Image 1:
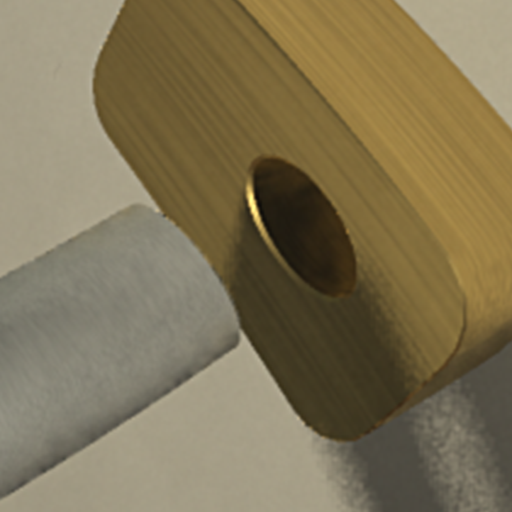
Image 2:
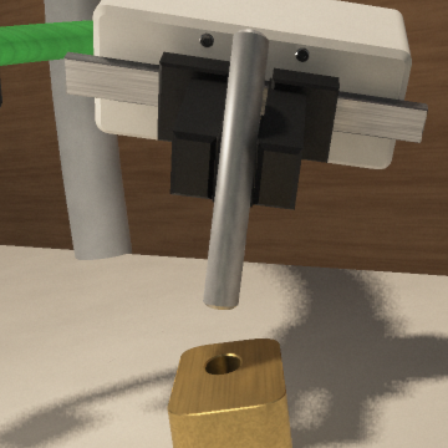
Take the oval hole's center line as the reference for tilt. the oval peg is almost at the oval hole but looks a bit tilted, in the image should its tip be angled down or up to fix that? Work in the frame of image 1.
its tip should be angled down.
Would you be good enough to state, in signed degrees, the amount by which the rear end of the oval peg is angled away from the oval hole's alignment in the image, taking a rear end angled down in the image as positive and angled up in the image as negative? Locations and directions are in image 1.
+12°
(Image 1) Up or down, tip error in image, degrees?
Up 12°
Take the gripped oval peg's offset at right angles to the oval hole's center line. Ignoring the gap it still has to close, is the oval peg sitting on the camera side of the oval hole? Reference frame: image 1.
No
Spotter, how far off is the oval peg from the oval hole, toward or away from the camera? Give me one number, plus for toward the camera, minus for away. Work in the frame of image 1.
-1 mm
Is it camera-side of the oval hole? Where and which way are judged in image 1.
No.
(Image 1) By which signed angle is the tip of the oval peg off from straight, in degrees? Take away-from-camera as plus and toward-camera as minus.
-9°
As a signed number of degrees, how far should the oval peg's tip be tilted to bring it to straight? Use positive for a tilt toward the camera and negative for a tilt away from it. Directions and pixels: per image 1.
-9°
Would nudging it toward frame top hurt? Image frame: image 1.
No
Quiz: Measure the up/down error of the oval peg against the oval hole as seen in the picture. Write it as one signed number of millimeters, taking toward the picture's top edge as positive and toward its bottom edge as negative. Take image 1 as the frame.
-1 mm
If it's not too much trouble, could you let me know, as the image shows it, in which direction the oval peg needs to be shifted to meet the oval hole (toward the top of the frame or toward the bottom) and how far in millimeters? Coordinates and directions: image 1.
Toward the top of the frame, 1 mm
